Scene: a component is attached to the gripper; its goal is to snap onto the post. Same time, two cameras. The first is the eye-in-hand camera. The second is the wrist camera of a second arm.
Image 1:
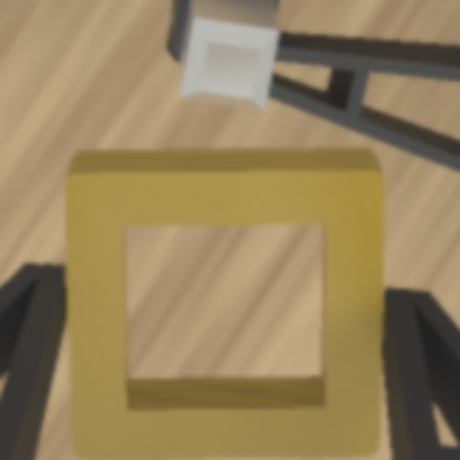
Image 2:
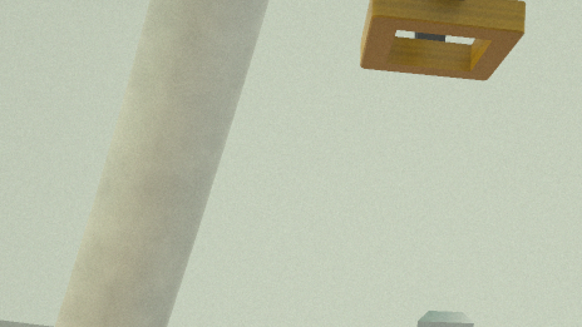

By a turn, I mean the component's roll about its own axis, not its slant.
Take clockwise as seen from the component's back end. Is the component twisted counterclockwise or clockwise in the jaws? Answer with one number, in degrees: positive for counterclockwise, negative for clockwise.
+4
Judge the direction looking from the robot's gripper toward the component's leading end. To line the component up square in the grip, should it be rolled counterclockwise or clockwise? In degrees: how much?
clockwise, 4 degrees
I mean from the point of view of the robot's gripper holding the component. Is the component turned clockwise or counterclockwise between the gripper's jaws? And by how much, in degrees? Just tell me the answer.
counterclockwise, 4 degrees
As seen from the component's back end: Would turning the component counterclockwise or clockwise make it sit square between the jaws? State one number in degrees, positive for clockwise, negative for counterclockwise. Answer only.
+4
